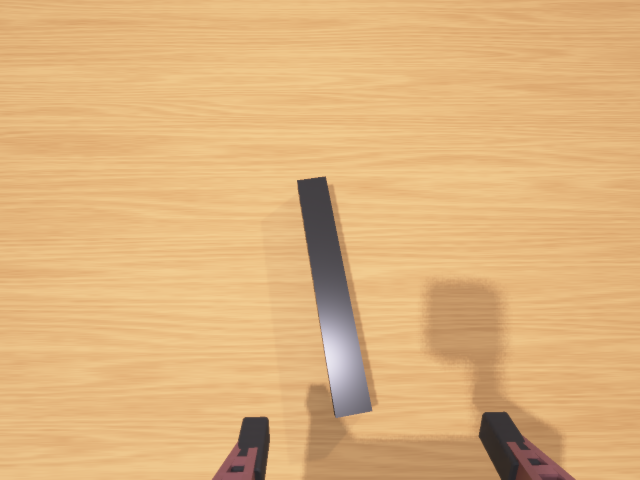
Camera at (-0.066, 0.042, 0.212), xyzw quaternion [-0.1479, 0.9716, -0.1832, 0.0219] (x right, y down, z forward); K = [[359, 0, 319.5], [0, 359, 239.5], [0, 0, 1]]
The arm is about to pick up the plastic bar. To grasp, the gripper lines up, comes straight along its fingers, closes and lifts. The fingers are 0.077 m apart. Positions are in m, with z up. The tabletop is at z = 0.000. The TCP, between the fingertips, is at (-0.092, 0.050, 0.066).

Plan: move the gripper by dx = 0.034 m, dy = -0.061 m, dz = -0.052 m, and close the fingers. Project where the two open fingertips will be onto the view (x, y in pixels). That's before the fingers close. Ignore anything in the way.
(260, 282) and (396, 280)

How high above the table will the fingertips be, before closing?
0.014 m

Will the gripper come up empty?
No

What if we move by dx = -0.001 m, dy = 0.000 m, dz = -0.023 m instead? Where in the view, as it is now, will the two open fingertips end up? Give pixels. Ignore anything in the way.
(279, 423) and (460, 419)

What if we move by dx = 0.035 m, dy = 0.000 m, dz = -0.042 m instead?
(211, 393) and (370, 390)
